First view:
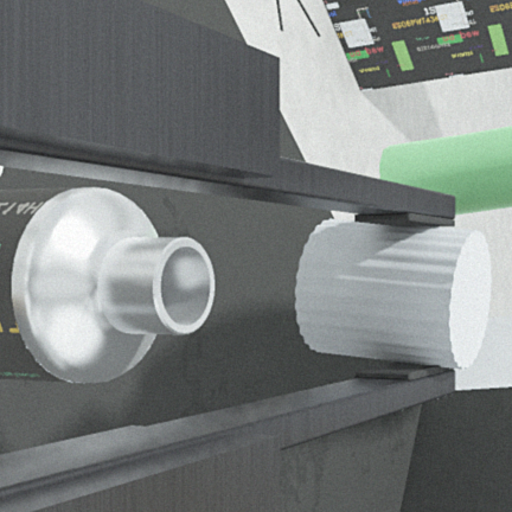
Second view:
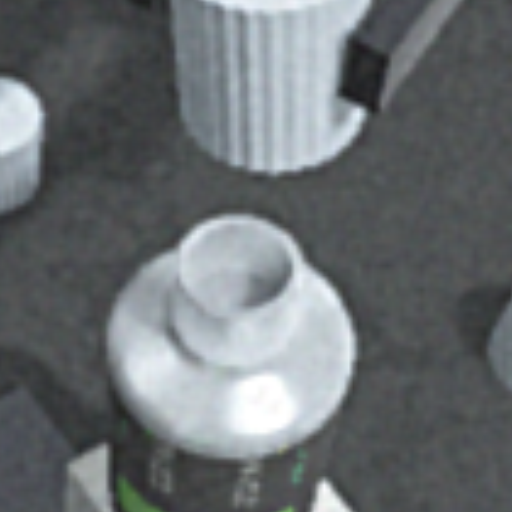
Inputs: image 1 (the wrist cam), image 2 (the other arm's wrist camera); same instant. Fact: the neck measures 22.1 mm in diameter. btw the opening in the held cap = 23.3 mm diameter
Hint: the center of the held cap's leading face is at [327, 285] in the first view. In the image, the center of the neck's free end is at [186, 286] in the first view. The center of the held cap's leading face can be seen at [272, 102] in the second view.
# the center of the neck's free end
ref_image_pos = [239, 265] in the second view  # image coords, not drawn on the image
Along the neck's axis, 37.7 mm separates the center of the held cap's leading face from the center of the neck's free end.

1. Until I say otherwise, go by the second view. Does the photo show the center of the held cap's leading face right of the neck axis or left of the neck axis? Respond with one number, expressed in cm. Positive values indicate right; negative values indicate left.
0.22
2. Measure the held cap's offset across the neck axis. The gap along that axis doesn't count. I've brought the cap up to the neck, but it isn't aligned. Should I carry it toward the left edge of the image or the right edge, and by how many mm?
The left edge, 2.2 mm
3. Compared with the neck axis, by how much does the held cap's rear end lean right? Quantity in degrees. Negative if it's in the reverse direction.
-5.1
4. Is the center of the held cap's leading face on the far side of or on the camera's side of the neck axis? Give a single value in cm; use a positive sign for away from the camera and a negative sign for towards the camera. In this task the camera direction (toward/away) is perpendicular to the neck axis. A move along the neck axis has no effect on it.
0.37
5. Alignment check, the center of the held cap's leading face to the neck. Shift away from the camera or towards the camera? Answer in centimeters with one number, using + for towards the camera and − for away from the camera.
0.37
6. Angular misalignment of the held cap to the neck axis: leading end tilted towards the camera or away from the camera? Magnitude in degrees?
towards, 0.2°
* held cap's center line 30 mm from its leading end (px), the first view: [463, 299]
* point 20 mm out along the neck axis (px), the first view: [264, 286]
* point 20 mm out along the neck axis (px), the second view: [248, 192]
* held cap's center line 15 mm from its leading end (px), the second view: [271, 30]
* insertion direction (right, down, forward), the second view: [0.06, 0.57, 0.82]
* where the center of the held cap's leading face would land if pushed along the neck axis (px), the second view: [254, 249]
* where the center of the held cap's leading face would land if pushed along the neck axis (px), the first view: [174, 284]
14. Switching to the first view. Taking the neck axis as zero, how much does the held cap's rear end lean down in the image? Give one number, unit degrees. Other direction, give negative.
4.7
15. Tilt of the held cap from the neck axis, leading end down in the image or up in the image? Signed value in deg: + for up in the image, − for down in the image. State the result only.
4.7
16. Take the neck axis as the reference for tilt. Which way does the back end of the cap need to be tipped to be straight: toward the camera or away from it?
The back end needs to be tipped toward the camera.
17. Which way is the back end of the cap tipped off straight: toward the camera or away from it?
The back end is tipped away from the camera.
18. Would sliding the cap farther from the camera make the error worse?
No
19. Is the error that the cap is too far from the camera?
No
